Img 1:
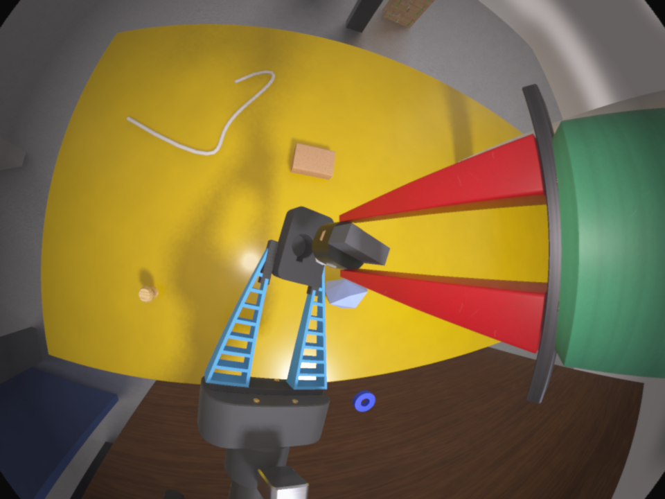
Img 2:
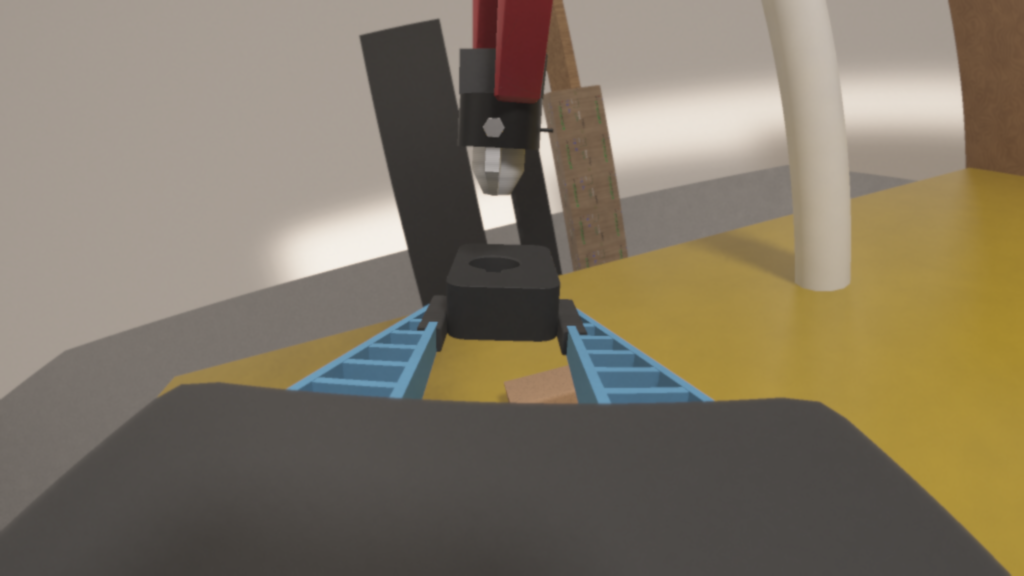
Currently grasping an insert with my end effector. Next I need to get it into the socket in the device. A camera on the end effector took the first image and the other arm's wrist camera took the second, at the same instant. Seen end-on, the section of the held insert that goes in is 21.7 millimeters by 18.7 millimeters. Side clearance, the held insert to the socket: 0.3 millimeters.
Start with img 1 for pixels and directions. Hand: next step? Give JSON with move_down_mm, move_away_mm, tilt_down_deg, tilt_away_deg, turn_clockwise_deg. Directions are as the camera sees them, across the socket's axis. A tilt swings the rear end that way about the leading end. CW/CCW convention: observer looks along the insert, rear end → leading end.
{"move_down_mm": -0.1, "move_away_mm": -0.2, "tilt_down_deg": 1, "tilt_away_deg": -2, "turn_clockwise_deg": -8}

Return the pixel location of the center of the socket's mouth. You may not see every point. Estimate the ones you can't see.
(303, 245)

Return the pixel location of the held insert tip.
(319, 246)

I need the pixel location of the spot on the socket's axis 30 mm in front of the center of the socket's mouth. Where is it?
(322, 246)

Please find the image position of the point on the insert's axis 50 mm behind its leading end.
(366, 245)

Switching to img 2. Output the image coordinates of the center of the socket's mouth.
(494, 262)

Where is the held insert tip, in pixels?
(496, 194)

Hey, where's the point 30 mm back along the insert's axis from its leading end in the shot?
(500, 111)

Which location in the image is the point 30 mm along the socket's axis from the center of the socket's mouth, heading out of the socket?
(496, 182)

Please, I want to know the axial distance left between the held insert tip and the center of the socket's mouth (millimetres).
25.6 mm

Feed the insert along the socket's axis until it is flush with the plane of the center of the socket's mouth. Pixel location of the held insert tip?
(494, 262)

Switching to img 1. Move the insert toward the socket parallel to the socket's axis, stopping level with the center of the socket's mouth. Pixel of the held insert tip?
(303, 246)

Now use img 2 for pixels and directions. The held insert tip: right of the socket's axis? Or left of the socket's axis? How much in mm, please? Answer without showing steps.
Right, 0.2 mm

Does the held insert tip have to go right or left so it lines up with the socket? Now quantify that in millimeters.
Left, 0.2 mm
